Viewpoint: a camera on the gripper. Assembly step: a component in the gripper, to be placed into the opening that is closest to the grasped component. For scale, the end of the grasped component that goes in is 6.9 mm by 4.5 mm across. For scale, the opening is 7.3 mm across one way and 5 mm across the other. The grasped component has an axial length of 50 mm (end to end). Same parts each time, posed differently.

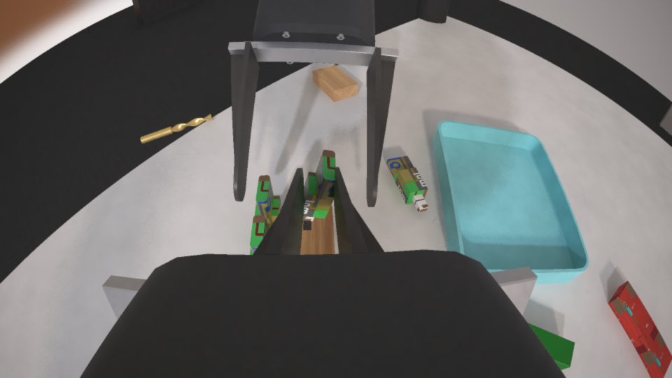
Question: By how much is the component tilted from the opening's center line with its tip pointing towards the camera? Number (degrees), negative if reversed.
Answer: -5

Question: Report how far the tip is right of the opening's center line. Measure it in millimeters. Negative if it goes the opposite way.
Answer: 1.3

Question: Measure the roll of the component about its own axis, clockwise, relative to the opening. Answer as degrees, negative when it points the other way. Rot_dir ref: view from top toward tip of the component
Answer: 0

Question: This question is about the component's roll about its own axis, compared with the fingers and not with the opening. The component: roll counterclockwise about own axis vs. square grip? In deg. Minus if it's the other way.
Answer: 0

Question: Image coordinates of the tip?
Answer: (308, 216)

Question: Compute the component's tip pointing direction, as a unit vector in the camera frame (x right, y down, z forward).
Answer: [-0.25, 0.57, 0.78]

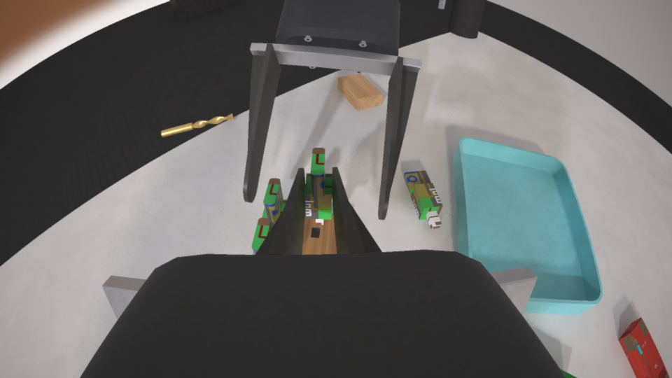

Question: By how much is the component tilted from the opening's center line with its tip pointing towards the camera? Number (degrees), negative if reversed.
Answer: 0

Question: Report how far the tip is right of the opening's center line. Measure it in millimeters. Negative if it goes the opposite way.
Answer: 3.0

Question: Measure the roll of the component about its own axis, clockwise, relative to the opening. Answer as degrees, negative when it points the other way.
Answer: -3

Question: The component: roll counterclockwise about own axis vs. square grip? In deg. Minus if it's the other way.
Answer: -3

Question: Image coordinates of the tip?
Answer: (319, 220)

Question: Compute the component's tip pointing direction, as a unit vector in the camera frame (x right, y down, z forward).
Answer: [-0.01, 0.66, 0.75]

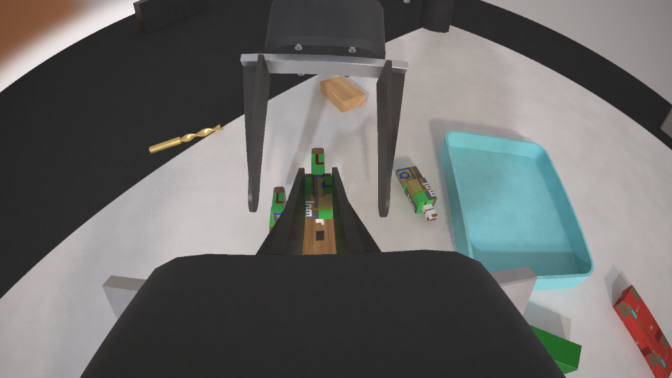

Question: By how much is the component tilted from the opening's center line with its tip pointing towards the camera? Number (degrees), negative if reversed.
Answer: 0

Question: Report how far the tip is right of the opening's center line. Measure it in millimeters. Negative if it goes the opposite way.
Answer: 0.0

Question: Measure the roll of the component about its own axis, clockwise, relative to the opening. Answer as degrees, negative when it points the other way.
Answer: 0

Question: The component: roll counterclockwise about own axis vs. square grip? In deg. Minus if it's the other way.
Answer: 0

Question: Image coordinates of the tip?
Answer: (319, 220)

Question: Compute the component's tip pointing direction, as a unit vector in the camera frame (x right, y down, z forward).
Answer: [-0.01, 0.66, 0.75]

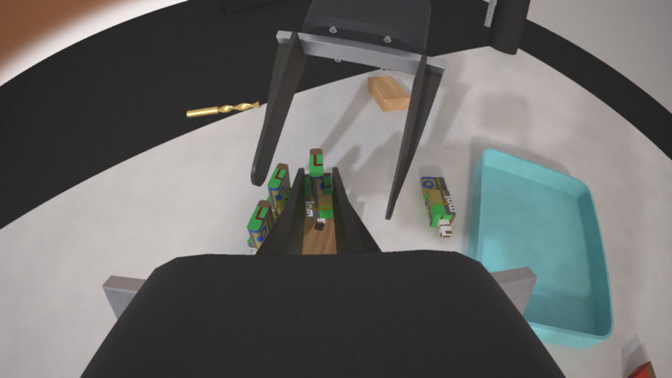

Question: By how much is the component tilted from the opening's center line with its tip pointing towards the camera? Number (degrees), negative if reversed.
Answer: -3

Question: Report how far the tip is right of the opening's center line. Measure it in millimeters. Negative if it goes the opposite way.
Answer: 1.1

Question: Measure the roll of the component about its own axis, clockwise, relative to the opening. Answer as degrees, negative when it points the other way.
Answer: -15

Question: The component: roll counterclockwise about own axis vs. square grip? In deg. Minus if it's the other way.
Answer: 0

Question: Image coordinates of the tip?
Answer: (321, 219)

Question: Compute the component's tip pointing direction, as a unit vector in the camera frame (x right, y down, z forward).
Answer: [0.03, 0.63, 0.78]

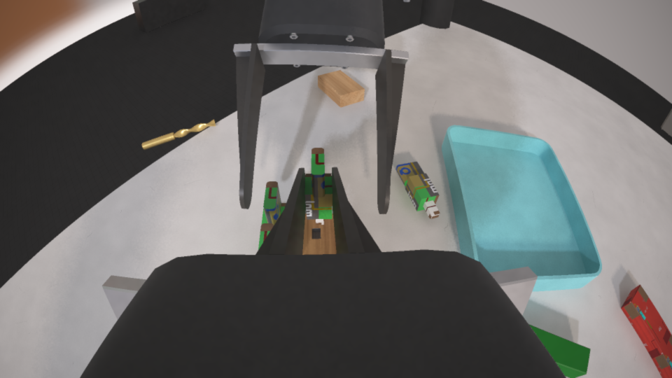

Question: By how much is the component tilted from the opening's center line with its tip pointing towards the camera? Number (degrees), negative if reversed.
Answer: 0

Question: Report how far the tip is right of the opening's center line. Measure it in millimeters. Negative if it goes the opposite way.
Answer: 2.4

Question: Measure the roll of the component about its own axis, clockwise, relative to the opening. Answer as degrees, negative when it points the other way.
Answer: 0

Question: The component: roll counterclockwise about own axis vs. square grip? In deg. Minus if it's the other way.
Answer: 0

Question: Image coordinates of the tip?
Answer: (319, 220)

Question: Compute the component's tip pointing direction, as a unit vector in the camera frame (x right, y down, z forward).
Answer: [-0.01, 0.66, 0.75]

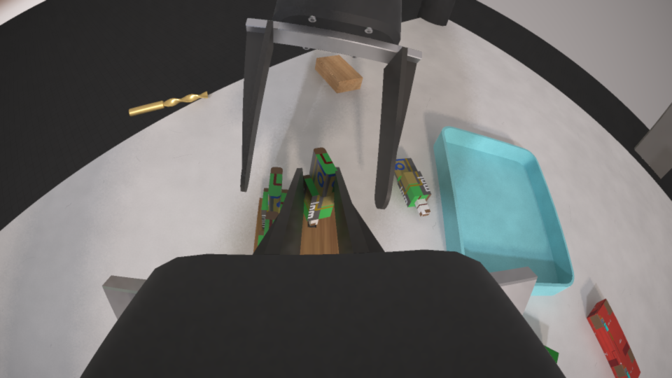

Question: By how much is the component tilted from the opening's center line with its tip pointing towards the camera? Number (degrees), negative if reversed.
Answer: 6

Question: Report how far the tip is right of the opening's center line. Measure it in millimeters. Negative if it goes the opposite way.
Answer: -0.3

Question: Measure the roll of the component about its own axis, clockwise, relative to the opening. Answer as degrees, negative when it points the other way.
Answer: -20

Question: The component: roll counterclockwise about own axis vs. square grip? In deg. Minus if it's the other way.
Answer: 20

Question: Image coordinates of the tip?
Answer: (311, 221)

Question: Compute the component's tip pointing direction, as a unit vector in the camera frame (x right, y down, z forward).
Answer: [-0.17, 0.67, 0.72]

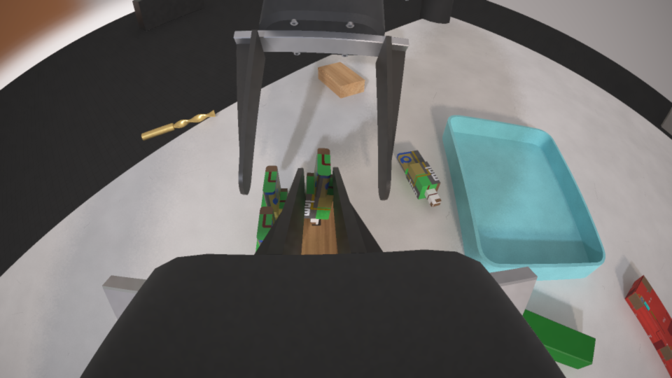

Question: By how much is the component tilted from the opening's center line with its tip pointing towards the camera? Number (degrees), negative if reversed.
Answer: -1

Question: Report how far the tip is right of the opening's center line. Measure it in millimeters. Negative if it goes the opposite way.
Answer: -1.5

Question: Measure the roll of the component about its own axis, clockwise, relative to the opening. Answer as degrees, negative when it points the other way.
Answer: 0

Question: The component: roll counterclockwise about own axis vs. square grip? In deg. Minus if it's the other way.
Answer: 0

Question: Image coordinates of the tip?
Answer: (313, 219)

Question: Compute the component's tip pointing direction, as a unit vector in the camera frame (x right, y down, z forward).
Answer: [-0.13, 0.65, 0.75]

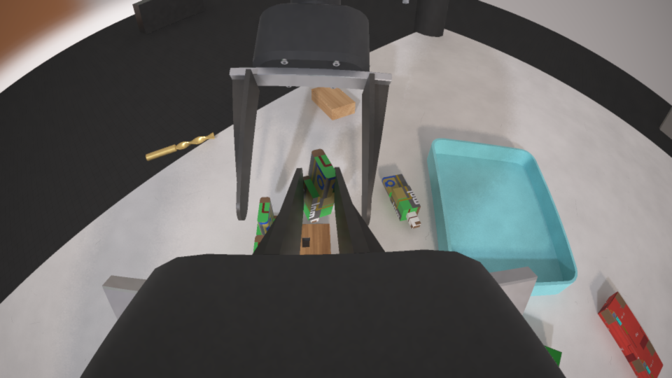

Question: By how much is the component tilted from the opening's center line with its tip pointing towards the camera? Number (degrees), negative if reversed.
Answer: -4

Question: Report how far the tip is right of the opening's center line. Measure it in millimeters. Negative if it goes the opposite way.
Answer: 5.5

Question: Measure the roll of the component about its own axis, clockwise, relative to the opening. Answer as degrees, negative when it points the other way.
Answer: -24

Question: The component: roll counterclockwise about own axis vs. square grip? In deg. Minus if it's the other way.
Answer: 24

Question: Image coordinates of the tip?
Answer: (312, 218)

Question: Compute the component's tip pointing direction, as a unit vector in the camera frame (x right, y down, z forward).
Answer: [-0.15, 0.61, 0.78]
